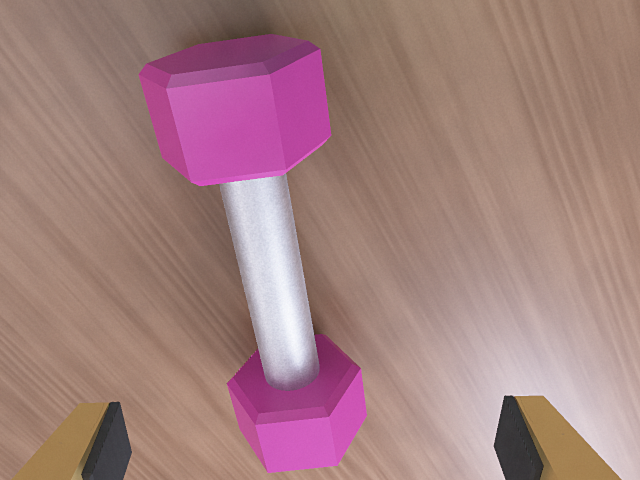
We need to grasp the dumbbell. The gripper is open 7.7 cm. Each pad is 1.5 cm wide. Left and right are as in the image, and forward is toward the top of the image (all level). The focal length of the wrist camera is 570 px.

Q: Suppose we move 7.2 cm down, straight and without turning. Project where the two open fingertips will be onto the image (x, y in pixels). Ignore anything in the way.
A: [189, 250] and [432, 247]

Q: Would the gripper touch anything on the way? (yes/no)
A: no

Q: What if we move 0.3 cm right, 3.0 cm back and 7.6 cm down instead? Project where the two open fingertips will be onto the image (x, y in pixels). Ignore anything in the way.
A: [210, 318] and [430, 315]
